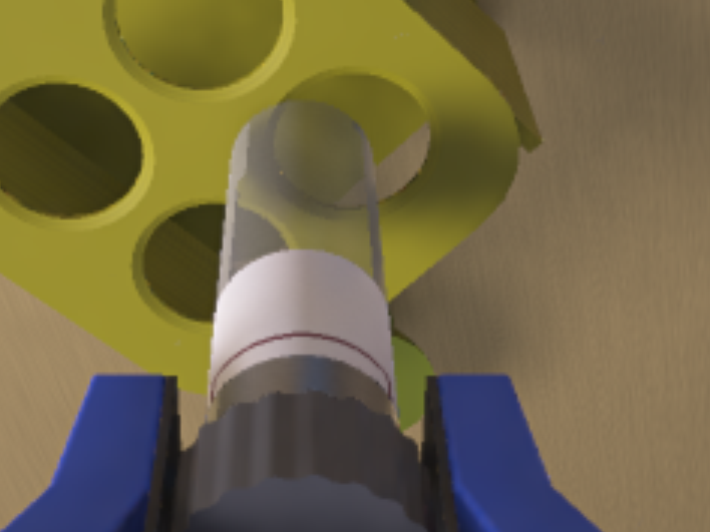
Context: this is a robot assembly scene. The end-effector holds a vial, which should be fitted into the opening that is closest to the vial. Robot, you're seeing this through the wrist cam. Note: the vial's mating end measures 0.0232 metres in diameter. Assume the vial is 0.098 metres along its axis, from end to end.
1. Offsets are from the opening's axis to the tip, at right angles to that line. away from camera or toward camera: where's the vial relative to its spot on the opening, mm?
away from camera, 1 mm
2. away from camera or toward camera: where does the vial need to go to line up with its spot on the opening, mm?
toward camera, 1 mm
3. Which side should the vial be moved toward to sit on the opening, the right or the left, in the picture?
right
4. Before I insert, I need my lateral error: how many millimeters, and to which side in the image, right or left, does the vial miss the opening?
8 mm, left
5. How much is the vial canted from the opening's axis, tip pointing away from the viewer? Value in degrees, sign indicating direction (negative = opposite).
5
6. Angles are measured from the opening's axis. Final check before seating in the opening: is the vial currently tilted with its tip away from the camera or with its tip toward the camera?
It is tilted with its tip 5° away from the camera.
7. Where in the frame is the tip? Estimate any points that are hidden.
[302, 163]
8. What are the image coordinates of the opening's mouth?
[352, 146]
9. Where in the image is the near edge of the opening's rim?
[346, 76]
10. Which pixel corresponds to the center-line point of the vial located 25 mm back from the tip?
[302, 238]
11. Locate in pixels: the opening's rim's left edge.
[274, 154]
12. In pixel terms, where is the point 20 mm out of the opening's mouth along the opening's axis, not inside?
[362, 214]
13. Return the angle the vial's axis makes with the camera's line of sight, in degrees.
26
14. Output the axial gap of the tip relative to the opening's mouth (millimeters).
1
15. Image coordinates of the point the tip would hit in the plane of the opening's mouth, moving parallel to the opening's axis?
[302, 159]
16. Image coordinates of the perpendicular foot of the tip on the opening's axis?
[353, 150]
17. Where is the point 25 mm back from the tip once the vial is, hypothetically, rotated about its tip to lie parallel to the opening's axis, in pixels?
[308, 250]
